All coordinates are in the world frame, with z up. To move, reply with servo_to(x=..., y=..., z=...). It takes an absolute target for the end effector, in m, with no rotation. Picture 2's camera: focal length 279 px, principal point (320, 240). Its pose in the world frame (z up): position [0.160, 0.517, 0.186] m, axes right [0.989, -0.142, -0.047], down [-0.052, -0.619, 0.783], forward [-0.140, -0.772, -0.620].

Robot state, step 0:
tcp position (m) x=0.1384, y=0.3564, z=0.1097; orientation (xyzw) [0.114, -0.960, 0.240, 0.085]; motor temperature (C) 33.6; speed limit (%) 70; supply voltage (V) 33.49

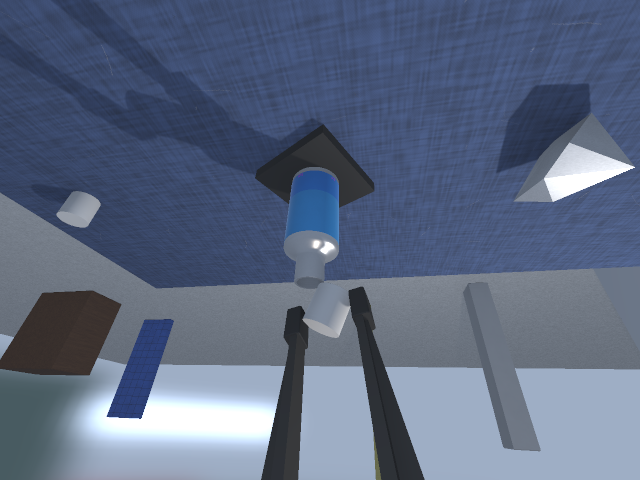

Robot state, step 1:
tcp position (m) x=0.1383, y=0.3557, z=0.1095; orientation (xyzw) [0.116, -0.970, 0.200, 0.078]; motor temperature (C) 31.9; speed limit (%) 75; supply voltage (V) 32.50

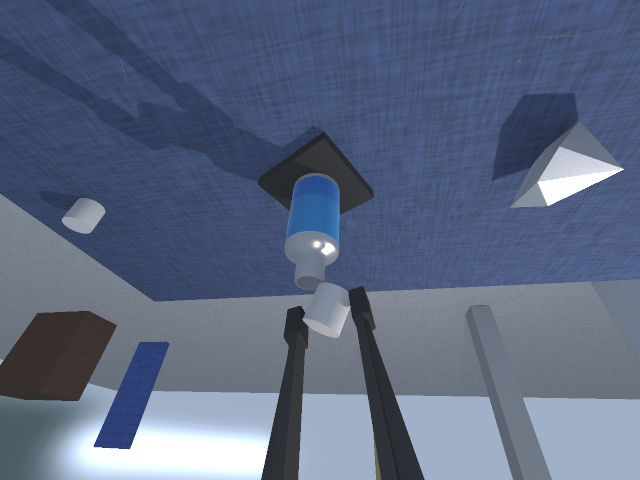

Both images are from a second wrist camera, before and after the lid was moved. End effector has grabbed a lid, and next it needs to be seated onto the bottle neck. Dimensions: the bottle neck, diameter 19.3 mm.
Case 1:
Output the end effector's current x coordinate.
0.1383 m
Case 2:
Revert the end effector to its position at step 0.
servo_to(x=0.1384, y=0.3564, z=0.1097)
